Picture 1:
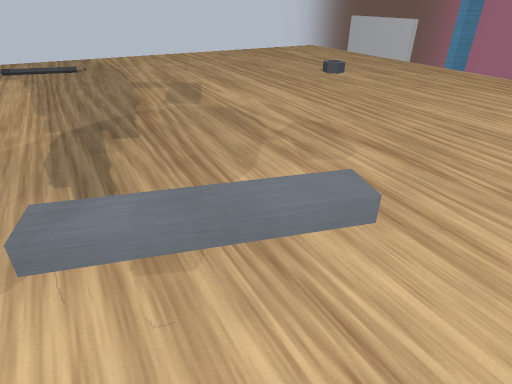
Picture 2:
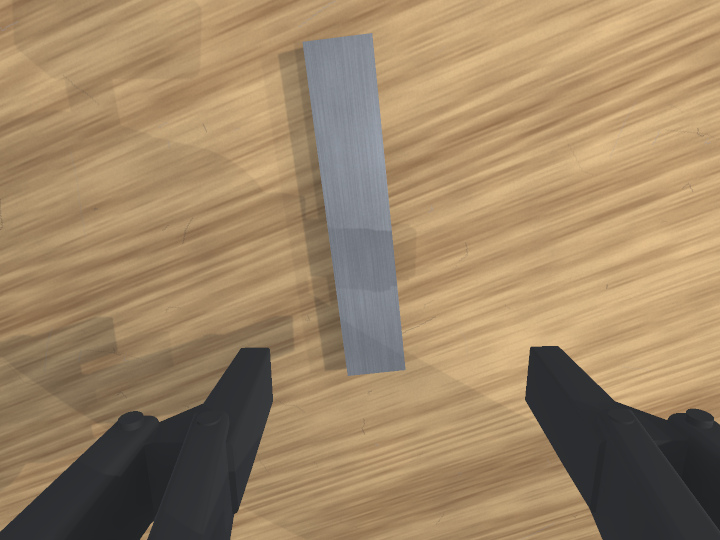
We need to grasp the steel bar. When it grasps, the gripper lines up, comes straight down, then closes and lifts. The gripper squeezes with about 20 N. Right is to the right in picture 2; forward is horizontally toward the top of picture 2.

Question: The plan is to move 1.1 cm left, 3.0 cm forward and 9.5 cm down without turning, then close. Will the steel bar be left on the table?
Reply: No.
